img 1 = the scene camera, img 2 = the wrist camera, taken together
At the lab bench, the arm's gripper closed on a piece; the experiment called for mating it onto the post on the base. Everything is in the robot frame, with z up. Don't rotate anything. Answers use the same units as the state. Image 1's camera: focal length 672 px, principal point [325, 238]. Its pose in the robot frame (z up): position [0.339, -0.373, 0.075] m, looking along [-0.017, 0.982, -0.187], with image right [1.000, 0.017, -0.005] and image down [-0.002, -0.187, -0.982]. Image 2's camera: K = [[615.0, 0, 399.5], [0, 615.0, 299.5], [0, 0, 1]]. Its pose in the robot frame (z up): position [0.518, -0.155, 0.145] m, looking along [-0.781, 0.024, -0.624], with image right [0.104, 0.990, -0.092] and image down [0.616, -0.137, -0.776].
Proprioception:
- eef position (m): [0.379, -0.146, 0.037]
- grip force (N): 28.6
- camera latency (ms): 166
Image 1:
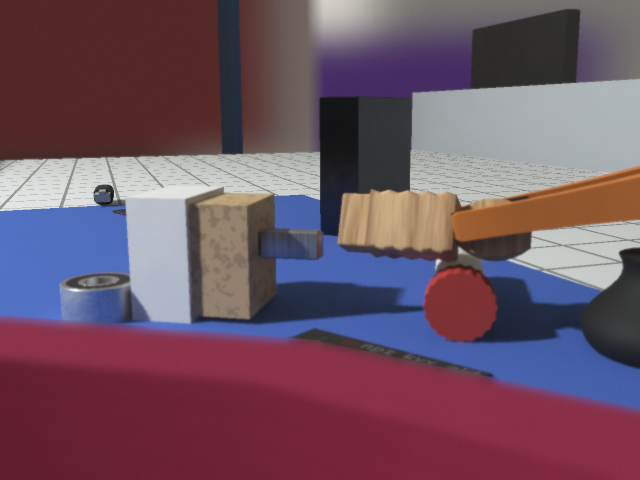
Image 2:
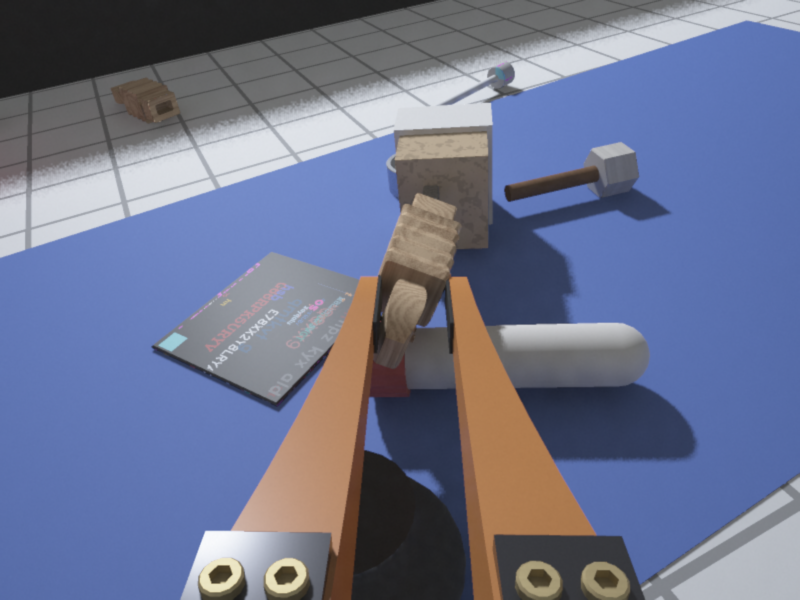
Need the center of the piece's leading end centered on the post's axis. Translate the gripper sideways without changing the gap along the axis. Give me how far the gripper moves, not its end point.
[0.000, -0.001, -0.008]
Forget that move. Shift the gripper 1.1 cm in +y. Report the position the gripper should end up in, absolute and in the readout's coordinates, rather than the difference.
[0.379, -0.135, 0.037]
